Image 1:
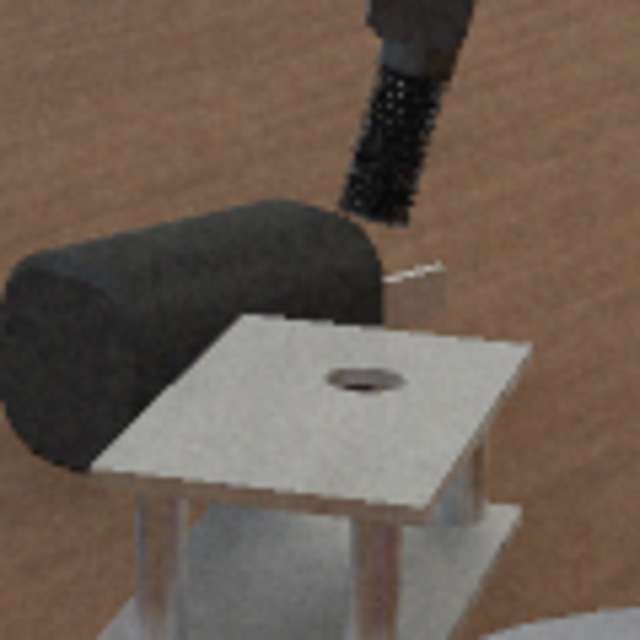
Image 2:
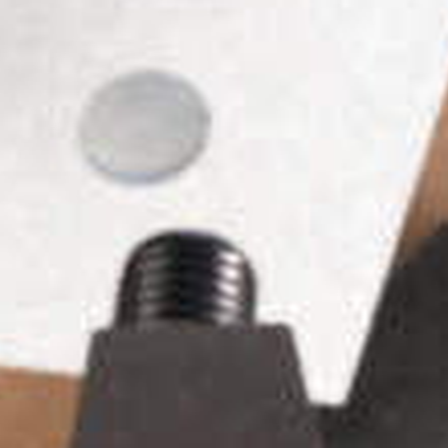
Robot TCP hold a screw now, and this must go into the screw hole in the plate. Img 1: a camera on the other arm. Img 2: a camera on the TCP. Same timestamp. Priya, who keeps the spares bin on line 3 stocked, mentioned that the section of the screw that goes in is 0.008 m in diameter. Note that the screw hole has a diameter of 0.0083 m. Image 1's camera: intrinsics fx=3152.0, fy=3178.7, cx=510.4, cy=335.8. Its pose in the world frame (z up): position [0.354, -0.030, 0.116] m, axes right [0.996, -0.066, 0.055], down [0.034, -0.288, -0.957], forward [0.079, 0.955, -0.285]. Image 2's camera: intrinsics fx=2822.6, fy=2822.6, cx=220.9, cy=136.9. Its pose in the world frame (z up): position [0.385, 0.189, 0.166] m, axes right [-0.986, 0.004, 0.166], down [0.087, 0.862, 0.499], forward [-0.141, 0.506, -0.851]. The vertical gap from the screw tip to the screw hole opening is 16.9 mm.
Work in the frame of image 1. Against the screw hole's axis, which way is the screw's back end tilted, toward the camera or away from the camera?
Away

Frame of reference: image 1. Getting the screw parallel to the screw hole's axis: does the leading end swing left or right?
Right

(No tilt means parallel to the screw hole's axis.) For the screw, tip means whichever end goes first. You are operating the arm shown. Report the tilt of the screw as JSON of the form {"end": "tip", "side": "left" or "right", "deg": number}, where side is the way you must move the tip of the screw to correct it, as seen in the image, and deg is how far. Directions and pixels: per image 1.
{"end": "tip", "side": "right", "deg": 14}
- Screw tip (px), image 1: (371, 216)
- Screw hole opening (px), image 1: (365, 379)
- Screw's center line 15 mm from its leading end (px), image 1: (413, 71)
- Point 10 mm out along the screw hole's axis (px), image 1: (369, 284)
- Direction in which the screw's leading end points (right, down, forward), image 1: [-0.28, 0.94, 0.17]
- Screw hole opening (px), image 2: (144, 129)
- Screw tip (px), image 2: (189, 280)
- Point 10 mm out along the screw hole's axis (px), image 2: (169, 215)
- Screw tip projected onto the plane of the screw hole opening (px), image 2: (145, 128)
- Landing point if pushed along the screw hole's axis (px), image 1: (364, 380)
